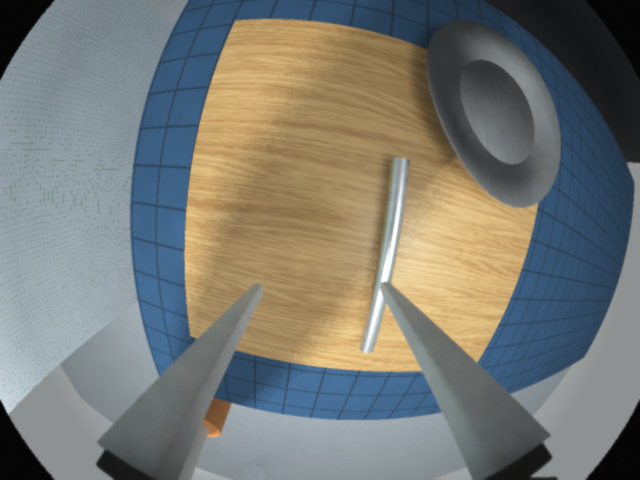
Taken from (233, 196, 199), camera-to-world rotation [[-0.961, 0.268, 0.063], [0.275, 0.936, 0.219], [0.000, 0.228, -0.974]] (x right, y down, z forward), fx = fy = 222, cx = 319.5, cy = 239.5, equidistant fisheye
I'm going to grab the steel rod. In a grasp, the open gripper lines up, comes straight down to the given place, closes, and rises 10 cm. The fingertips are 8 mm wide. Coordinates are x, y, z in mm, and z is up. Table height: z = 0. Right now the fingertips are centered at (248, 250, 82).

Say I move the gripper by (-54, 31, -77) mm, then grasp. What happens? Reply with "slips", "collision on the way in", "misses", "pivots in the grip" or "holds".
holds

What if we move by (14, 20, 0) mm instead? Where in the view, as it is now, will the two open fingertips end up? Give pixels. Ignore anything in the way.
(254, 320) and (363, 319)

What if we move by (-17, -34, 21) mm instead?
(259, 234) and (411, 232)

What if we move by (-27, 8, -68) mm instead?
(313, 255) and (391, 253)

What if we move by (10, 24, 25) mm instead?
(251, 348) and (379, 347)

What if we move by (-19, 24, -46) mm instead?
(308, 284) and (393, 281)

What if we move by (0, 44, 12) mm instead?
(285, 357) and (395, 352)

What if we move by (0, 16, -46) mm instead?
(283, 281) and (370, 279)

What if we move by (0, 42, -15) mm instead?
(289, 330) and (384, 327)
